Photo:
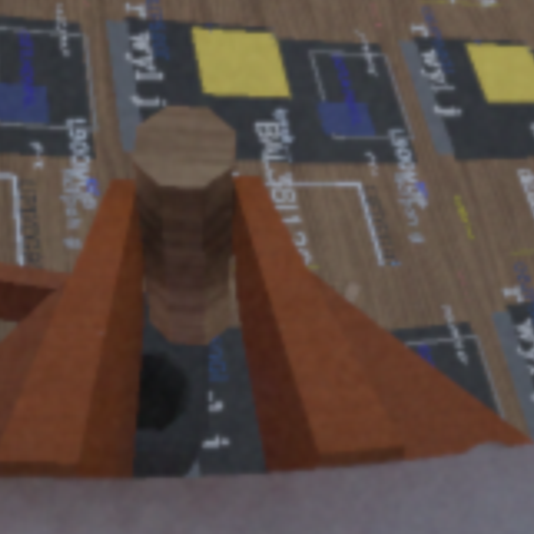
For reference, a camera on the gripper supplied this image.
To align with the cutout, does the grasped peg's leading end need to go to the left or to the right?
Left
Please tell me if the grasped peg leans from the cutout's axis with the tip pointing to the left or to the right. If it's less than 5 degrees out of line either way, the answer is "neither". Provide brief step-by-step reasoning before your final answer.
Tip at (190, 309)
50 mm back along its center line: (184, 160)
If it were straight, that would be at (231, 179)
The difference has a component of 50.4 px to the left
At about 6.73 px/mm, that's 50.4 / 6.73 = 7.5 mm
Its back end leans asin(7.5 / 50) = 9° that way, so its tip points to the right
So: Right
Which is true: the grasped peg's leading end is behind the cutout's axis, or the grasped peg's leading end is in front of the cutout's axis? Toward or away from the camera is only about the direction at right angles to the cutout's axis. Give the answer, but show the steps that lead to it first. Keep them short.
Tip at (190, 309), cutout at (146, 390)
Gap along the axis ≈ 28.4 mm
Pushed straight in, it lands at (174, 360)
Its miss has a component of 36.3 px away from the viewer
Scale that way ≈ 4.33 px/mm
Offset = 36.3 / 4.33 = 8.4 mm
So: Behind
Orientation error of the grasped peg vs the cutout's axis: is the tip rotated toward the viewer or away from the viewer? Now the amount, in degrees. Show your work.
Tip at (190, 309)
50 mm back along its center line: (184, 160)
If it were straight, that would be at (231, 179)
The difference has a component of 7.2 px away from the viewer
At about 5.61 px/mm, that's 7.2 / 5.61 = 1.3 mm
Its back end leans asin(1.3 / 50) = 1° that way, so its tip points toward the viewer
So: Toward, 1 degree
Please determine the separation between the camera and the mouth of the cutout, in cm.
22.6 cm
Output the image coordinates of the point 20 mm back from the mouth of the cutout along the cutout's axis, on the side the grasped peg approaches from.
(155, 358)
